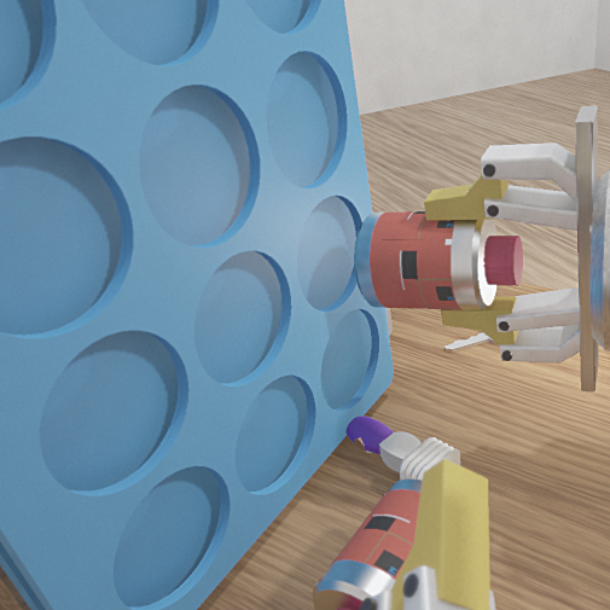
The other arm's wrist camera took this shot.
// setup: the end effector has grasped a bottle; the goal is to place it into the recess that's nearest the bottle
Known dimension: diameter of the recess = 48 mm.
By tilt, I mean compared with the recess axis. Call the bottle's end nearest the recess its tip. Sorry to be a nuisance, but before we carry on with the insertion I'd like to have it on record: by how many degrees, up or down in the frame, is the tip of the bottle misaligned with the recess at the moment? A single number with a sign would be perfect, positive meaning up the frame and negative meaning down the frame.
-9°
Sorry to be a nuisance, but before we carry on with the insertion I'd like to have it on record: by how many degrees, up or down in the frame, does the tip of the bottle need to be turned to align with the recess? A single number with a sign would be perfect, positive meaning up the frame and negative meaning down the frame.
+9°
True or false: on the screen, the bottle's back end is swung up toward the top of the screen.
True
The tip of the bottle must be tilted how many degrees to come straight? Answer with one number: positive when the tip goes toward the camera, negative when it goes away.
-7°
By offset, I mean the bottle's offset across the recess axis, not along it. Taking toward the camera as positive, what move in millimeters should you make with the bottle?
11 mm
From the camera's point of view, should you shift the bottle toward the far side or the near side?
The near side
